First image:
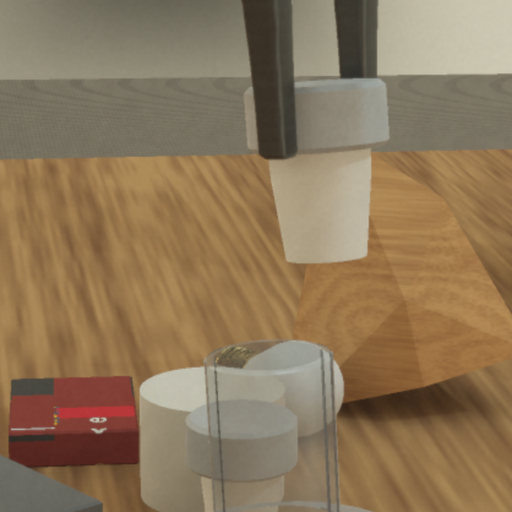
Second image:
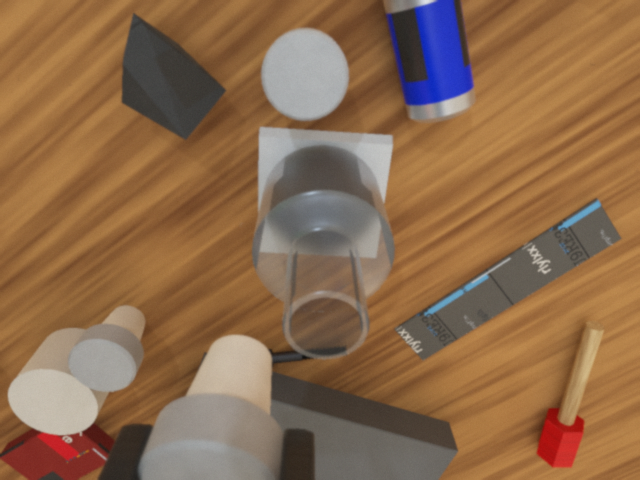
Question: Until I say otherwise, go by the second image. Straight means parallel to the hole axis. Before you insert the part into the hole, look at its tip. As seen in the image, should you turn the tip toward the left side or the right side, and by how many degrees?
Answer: The left side, 4 degrees
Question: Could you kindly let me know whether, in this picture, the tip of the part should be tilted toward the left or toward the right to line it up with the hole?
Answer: The tip should be tilted toward the left.
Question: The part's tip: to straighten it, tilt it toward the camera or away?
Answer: Away, by 4°.
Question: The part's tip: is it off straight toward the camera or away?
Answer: Toward, by 4°.
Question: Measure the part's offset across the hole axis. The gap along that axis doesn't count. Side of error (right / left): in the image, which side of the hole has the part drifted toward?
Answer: Left
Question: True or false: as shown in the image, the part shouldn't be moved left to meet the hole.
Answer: True
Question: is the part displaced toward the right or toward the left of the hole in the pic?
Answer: toward the left
